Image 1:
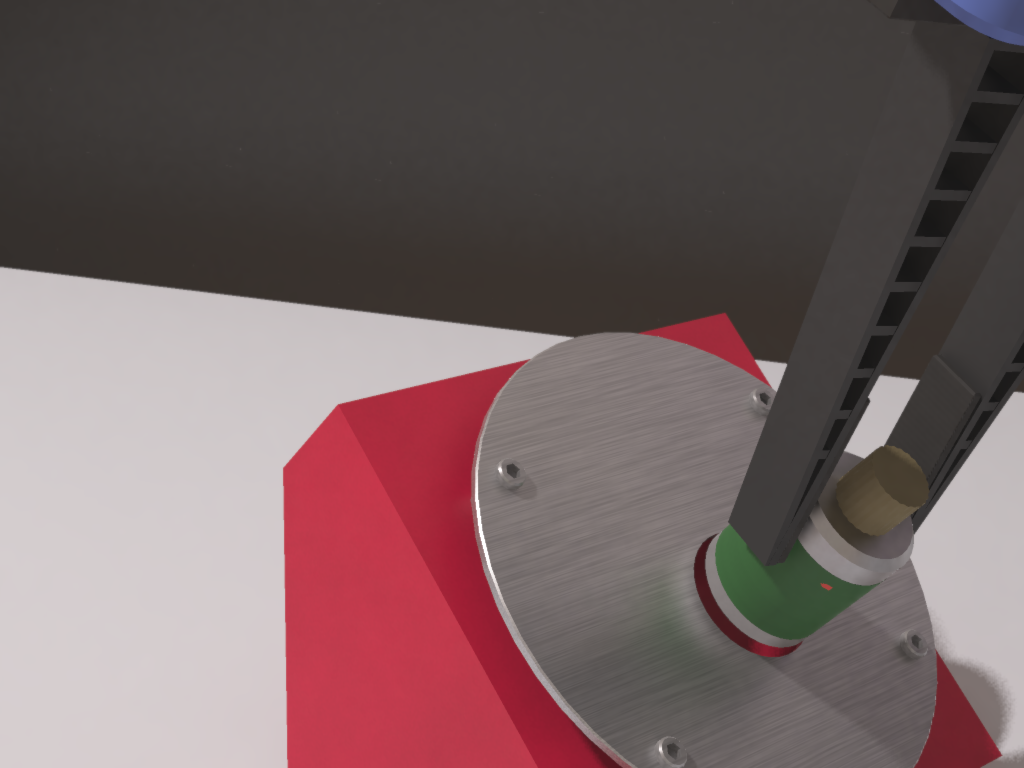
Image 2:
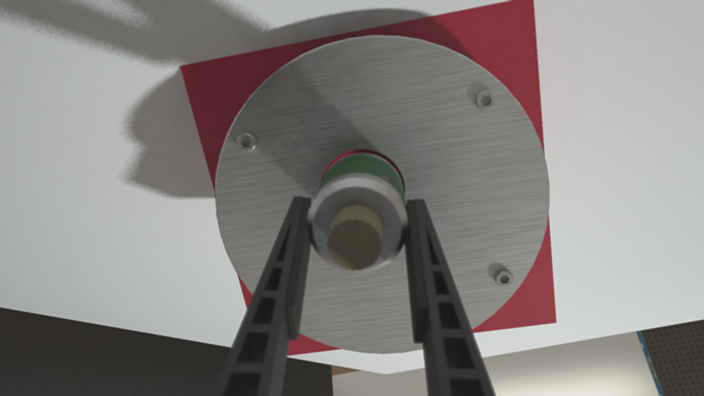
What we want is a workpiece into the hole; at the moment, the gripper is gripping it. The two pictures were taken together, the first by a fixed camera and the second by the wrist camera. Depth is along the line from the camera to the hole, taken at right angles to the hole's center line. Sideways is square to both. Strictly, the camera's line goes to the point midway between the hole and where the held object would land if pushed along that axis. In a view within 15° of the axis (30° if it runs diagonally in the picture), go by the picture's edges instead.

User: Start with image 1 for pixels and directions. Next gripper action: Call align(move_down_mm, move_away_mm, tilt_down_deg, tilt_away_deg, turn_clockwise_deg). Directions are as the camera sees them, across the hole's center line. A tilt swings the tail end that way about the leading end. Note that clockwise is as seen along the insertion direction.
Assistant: align(0.0, 0.0, 0, 0, 0)
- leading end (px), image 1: [755, 591]
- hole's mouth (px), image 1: [751, 593]
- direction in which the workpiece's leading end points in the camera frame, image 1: [-0.51, 0.54, 0.67]
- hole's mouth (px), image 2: [362, 190]
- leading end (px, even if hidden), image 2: [362, 191]
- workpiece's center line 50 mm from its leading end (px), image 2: [354, 244]
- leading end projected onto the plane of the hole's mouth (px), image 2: [362, 190]
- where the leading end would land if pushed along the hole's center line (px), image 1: [751, 593]
